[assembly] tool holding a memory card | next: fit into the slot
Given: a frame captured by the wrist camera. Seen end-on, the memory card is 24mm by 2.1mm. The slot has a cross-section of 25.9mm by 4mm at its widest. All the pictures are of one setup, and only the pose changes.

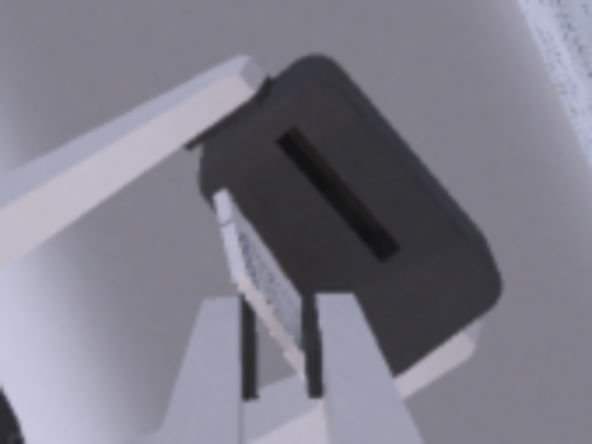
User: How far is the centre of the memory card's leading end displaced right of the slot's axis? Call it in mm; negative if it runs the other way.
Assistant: -12.3

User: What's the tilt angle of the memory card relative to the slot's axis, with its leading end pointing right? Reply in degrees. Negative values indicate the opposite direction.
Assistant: -6

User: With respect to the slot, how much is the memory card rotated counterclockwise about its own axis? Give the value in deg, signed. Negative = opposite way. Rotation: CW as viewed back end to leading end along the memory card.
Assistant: -8
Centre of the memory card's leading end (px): [261, 252]

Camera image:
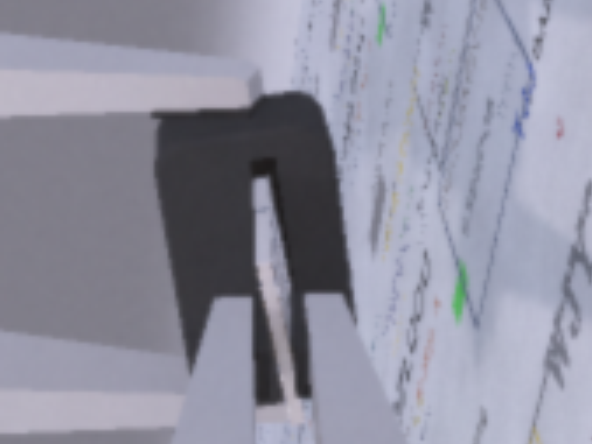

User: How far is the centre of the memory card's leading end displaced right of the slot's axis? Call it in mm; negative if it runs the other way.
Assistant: 0.0

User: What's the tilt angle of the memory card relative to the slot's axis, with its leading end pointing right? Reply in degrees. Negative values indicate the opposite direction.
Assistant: 2

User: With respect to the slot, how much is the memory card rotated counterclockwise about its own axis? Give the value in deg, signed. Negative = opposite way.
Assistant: 3
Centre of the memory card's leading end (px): [275, 250]

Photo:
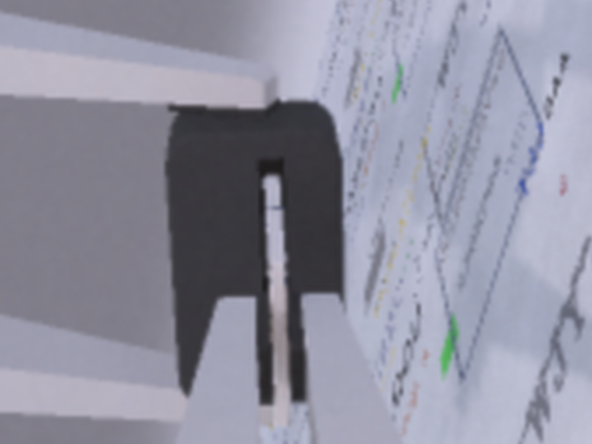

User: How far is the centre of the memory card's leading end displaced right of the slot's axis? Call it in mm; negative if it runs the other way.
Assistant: 0.0

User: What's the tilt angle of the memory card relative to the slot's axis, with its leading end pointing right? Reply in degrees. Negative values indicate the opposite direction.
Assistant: 0

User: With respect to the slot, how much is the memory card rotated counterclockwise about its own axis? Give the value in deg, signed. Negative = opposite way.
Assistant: 0
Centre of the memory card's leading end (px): [274, 250]

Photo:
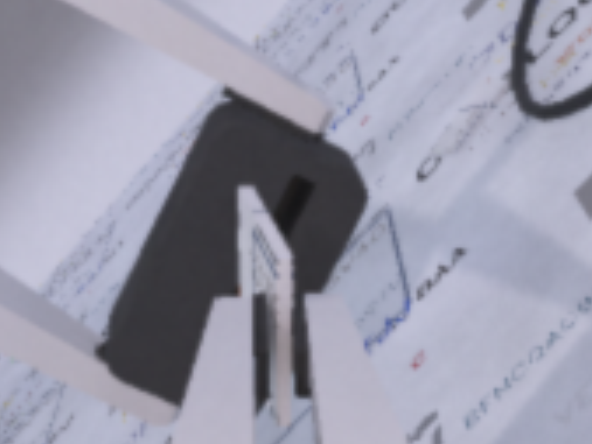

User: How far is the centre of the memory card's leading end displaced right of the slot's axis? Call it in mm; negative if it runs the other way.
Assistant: -3.8

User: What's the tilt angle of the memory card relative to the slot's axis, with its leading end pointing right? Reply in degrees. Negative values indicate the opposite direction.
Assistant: -6

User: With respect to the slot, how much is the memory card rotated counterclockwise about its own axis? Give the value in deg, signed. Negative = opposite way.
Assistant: 26
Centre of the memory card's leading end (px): [245, 261]

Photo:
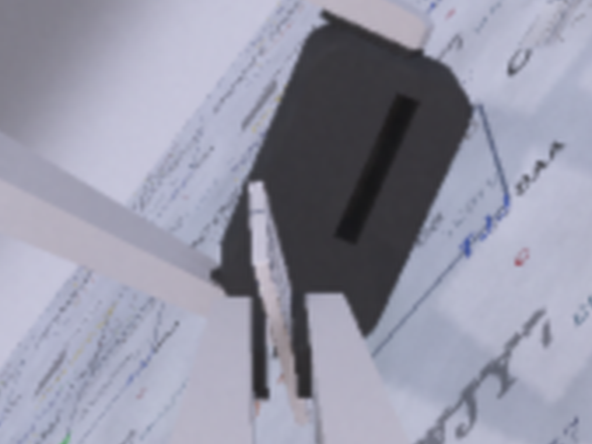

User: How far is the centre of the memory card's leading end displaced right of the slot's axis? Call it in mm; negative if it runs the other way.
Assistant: -18.0

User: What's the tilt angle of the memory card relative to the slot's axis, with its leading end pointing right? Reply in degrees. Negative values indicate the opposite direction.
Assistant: 0

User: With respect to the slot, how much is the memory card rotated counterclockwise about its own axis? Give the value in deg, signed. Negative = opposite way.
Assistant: 35
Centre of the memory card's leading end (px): [274, 254]

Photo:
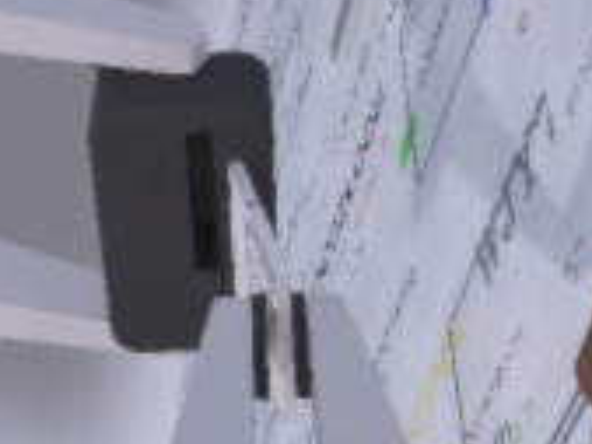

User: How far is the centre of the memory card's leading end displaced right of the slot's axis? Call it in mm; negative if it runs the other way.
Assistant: 5.3

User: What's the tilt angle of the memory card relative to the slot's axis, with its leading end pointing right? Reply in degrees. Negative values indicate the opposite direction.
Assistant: -11

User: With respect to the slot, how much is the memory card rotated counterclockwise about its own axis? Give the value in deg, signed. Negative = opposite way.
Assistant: 0
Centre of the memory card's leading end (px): [238, 231]

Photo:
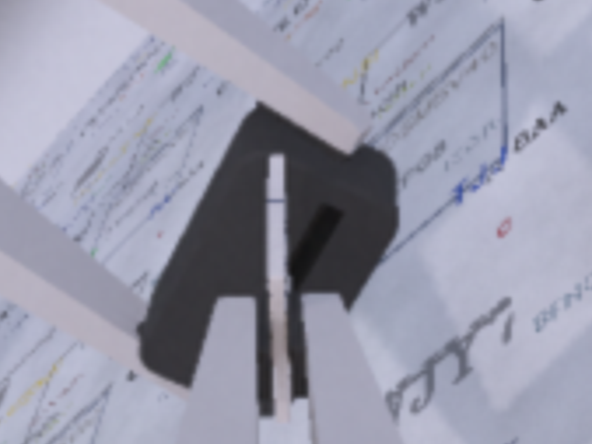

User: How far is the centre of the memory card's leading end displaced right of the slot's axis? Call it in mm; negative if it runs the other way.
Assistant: -3.3

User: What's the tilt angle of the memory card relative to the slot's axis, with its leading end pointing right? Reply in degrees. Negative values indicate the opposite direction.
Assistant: -3

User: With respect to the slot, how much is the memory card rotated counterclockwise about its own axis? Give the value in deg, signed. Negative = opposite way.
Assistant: 27
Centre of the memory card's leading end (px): [279, 224]

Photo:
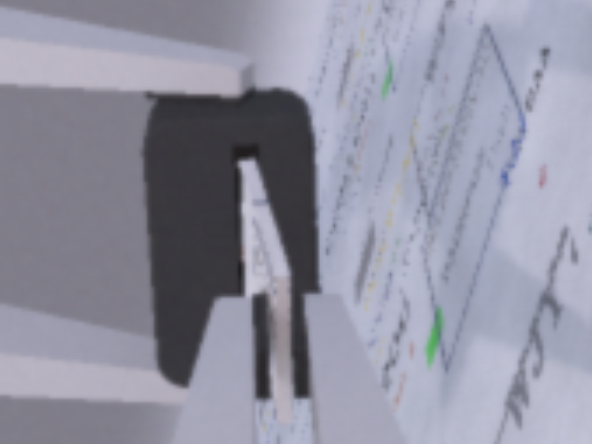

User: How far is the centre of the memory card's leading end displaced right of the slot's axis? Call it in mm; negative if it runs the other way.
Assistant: 0.1

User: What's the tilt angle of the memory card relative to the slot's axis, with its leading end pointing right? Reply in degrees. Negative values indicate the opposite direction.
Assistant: -8

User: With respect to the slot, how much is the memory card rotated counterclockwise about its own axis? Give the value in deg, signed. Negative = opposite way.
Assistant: 0
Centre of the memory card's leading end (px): [249, 229]
